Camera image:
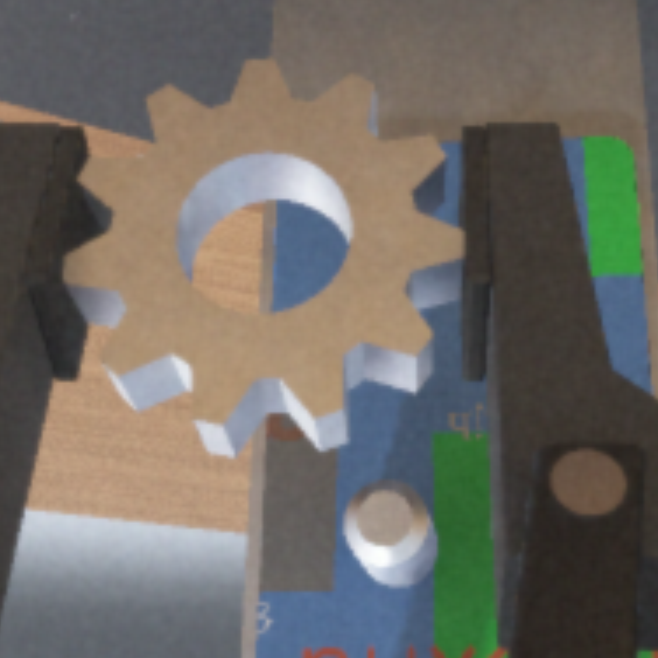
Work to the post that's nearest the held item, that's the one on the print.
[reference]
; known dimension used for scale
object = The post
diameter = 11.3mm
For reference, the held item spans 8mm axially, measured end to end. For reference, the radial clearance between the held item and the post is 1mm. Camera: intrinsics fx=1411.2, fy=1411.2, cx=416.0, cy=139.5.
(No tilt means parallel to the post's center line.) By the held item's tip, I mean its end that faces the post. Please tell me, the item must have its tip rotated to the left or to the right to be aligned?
To the right.

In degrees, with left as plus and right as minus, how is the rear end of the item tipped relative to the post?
-5°

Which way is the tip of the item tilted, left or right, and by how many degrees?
Left, 5 degrees

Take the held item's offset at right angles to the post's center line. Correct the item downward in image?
Yes
